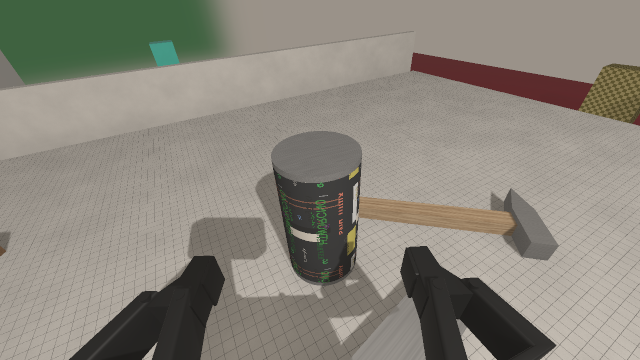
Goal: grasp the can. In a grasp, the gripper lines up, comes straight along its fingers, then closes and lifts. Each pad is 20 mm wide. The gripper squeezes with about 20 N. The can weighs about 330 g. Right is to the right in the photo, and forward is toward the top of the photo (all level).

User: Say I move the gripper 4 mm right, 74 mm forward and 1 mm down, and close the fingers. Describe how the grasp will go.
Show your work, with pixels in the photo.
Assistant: Open fingertips: [257, 183] and [382, 177]
Their height above the table: 100 mm
Way in: clear.
The fingers overlap it by 26 mm from their tips.
Width at the pads: 63 mm
Once gripped, the pads press on it about 15° from head-on.
Weight: about 330 g
Center of mass: [320, 211]
The pads can hold that.
Answer: It's held firmly, and lifts cleanly.

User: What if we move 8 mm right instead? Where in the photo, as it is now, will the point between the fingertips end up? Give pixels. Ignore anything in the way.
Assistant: [327, 263]

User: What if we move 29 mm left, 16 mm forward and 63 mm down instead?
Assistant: [277, 299]

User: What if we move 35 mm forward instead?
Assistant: [312, 216]

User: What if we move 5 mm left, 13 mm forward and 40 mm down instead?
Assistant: [308, 284]
